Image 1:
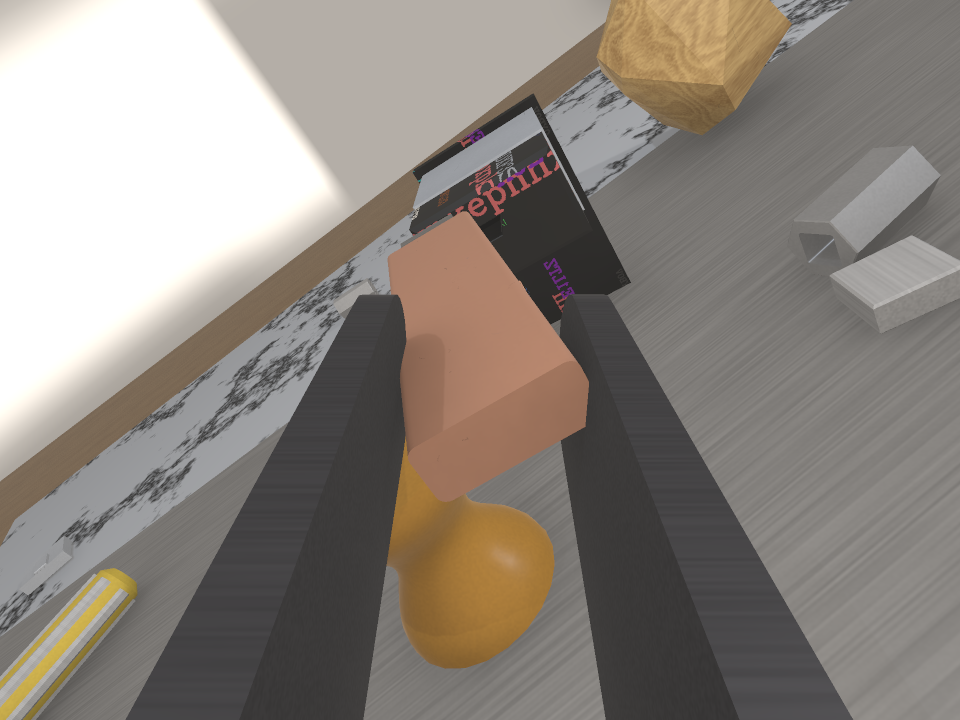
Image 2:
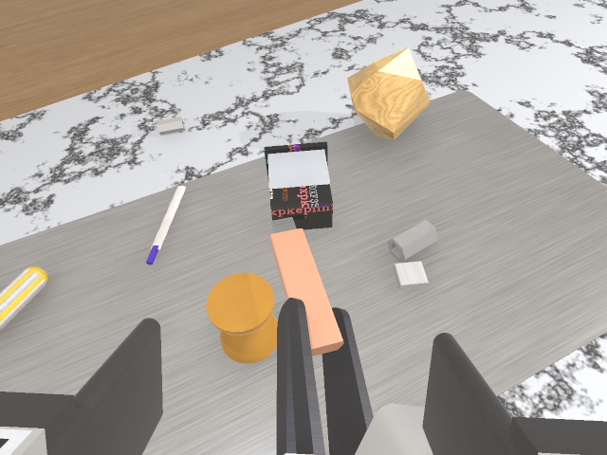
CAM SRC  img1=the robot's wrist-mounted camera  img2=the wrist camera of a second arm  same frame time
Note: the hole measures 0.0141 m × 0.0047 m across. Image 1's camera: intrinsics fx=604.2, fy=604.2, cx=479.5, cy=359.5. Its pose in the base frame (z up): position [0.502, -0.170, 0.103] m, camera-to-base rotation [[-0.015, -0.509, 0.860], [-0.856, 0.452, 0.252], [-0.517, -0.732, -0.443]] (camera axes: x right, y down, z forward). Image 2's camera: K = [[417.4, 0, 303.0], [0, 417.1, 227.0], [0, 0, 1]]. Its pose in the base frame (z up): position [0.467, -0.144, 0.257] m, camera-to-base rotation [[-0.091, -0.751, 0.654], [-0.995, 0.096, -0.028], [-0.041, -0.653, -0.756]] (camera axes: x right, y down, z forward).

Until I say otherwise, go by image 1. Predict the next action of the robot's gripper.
Tilt the grasped fitting's back end 9° left and 7° farther from the camera, pivoting on its tip. Roll it 3° counterclockwise, as seen from its back end. Move the grasped fitting 12.2 mm right and 2.3 mm farther from the camera. Then push it straight in.
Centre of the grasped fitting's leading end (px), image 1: [430, 236]
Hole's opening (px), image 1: [481, 236]
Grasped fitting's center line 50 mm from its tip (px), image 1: [459, 312]
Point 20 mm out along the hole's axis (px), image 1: [482, 267]
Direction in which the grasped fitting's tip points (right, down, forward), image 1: [-0.16, -0.42, 0.89]
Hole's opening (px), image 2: [295, 218]
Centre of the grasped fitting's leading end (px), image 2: [281, 221]
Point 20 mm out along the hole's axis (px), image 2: [297, 242]
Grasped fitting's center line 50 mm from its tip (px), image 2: [303, 288]
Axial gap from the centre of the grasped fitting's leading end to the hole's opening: 9.7 mm
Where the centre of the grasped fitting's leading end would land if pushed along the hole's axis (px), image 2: [281, 209]
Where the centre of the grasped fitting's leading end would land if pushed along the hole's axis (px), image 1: [432, 222]
